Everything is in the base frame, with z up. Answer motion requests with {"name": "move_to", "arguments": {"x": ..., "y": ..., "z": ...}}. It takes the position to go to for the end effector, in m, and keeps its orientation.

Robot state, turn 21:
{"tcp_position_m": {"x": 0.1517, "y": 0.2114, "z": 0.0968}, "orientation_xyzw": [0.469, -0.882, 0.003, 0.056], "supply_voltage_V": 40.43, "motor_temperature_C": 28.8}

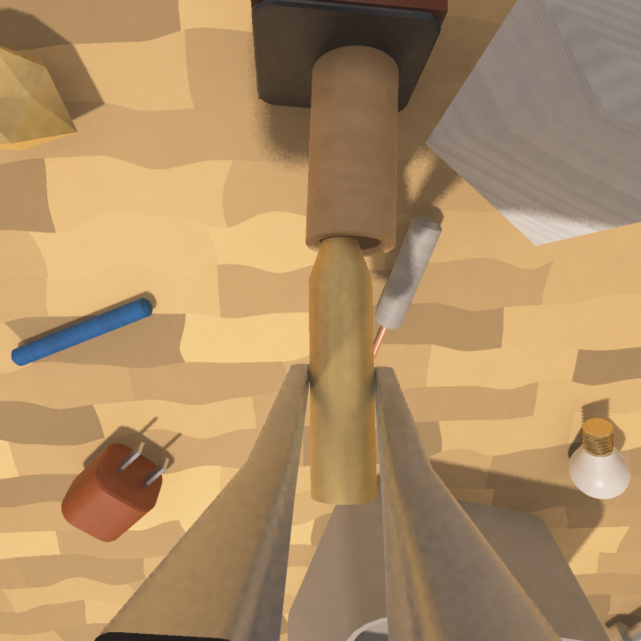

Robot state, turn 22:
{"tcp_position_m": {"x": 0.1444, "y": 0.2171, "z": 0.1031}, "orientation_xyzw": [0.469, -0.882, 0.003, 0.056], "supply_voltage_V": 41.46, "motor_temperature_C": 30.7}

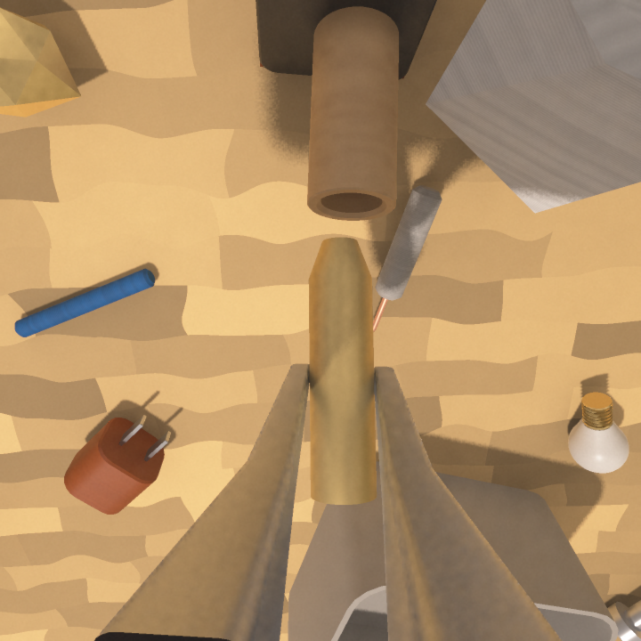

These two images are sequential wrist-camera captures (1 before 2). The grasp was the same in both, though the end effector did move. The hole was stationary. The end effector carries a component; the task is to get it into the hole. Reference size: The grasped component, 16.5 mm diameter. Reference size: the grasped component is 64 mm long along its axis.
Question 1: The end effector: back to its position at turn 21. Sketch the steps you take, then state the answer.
Now at {"x": 0.1444, "y": 0.2171, "z": 0.1031}
Move by {"x": 0.0073, "y": -0.0057, "z": -0.0063}
x: 0.1444 + 0.0073 = 0.1517
y: 0.2171 - 0.0057 = 0.2114
z: 0.1031 - 0.0063 = 0.0968
Final answer: {"name": "move_to", "arguments": {"x": 0.1517, "y": 0.2114, "z": 0.0968}}
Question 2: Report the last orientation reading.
[0.469, -0.882, 0.003, 0.056]
